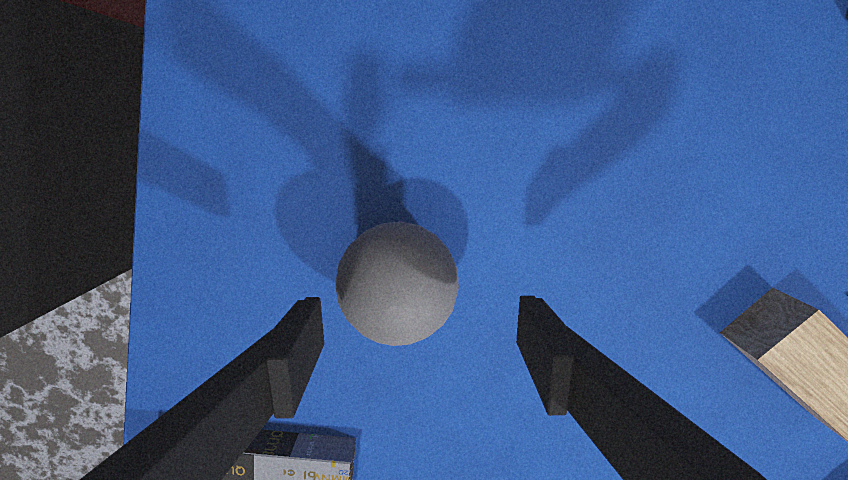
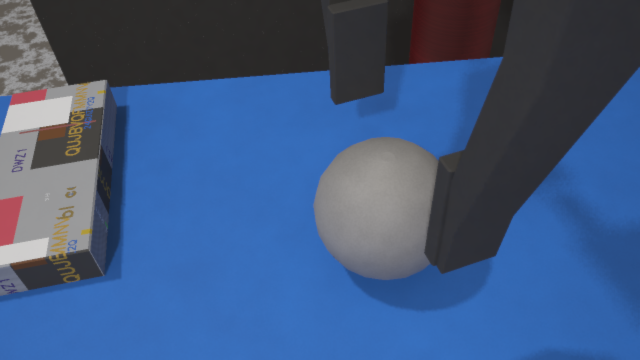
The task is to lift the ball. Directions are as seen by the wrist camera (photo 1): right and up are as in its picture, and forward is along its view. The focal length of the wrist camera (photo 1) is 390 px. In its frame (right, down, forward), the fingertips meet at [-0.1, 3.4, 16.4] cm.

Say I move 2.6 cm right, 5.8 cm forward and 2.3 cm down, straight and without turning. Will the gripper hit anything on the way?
Yes

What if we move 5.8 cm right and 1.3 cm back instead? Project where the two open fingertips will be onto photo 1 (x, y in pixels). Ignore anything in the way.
[464, 328] and [675, 326]

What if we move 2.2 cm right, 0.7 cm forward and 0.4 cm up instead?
[377, 308] and [563, 307]

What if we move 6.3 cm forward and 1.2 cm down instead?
[351, 319] and [491, 318]

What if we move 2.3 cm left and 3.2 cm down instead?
[268, 396] and [463, 394]

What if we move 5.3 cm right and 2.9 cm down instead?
[448, 389] and [642, 387]

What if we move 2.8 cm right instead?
[389, 321] and [583, 319]

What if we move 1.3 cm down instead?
[322, 352] and [517, 350]

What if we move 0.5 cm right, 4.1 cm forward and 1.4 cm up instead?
[352, 277] and [508, 276]
